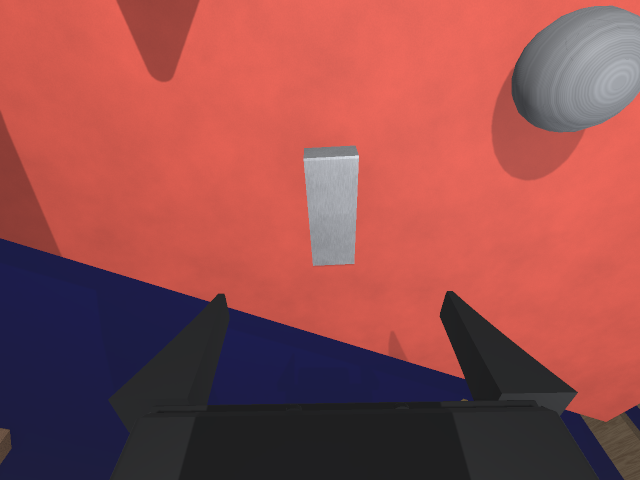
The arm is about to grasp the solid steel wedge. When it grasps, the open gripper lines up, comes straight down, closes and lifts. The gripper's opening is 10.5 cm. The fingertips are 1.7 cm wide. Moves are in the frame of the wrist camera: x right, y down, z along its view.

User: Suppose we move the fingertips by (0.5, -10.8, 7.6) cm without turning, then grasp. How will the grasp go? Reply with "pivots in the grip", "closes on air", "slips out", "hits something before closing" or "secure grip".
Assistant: closes on air

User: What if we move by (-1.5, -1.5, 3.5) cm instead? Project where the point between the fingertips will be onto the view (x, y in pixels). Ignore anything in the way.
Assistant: (307, 267)

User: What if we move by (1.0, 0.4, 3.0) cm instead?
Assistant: (349, 300)

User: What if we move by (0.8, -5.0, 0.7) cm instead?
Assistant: (350, 202)

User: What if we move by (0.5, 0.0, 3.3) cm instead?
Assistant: (340, 293)

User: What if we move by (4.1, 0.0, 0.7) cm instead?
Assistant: (416, 301)

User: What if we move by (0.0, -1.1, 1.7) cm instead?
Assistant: (334, 277)

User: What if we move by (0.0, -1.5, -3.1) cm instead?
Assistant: (339, 280)

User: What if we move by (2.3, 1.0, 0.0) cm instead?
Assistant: (383, 323)
